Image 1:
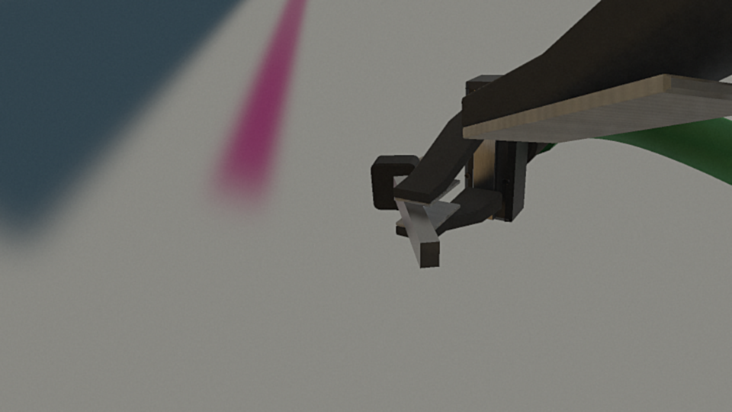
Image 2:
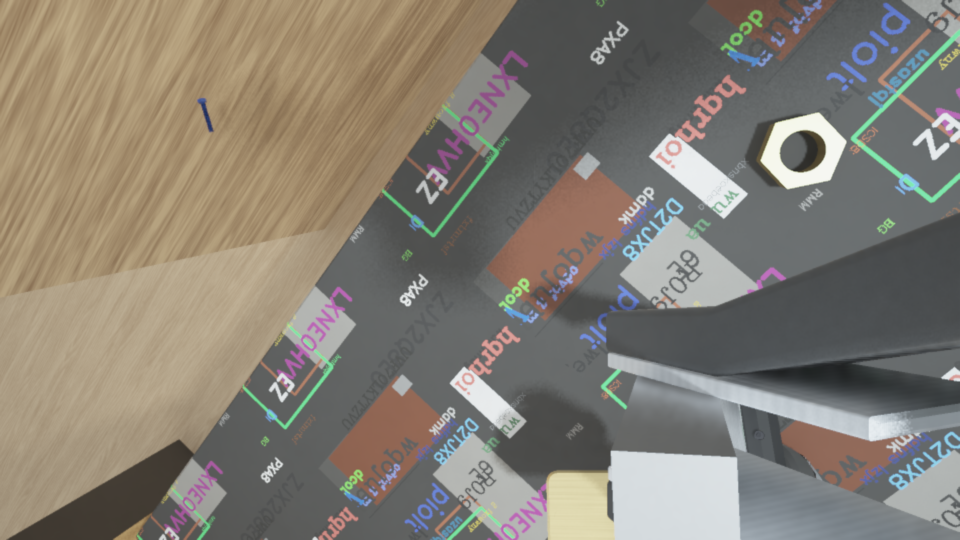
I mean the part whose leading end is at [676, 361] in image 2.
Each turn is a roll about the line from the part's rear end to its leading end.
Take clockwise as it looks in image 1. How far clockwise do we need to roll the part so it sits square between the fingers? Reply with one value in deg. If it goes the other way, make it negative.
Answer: -2

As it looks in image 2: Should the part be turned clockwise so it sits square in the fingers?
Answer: yes
